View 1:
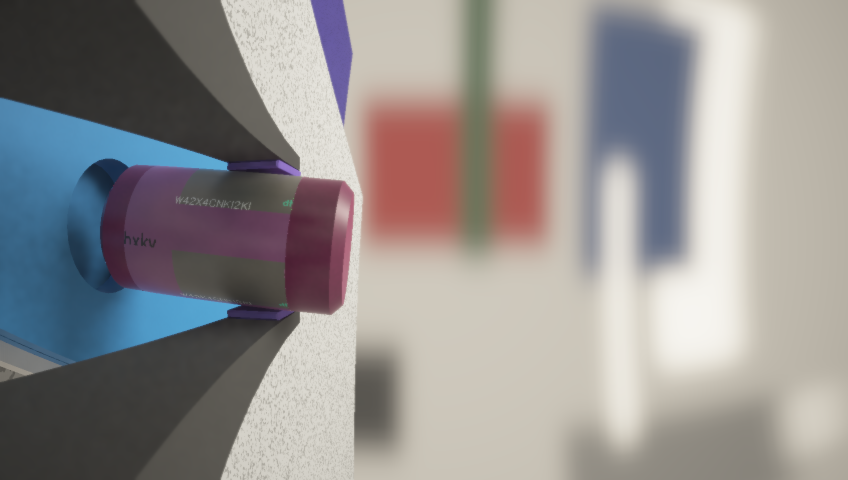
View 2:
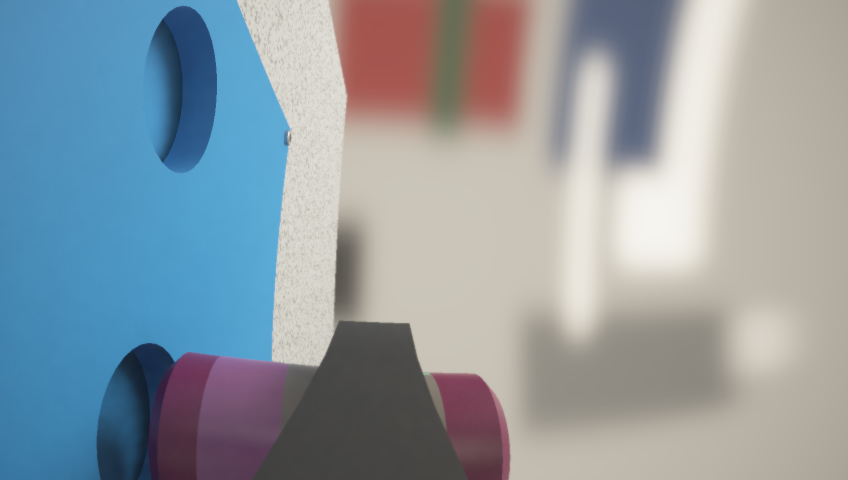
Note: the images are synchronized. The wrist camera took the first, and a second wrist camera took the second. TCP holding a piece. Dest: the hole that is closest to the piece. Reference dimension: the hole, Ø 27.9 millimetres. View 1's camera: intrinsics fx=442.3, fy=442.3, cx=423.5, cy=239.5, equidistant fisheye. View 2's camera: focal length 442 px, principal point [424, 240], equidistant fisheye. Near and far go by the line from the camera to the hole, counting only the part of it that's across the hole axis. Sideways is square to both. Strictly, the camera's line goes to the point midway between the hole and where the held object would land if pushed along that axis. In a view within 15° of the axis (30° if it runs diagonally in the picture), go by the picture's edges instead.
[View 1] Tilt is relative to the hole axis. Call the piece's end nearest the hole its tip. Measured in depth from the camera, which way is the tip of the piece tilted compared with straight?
Toward the camera
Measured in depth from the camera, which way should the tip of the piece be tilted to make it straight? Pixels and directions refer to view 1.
Away from the camera
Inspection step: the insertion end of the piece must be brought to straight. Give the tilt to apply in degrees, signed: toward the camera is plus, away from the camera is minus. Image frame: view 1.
-6.3°
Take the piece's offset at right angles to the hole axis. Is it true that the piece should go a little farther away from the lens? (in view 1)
No
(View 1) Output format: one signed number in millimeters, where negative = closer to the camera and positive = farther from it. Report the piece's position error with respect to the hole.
1.4
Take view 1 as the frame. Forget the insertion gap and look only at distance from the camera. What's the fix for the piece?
Move it toward the camera.
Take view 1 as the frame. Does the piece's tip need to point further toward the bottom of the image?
Yes
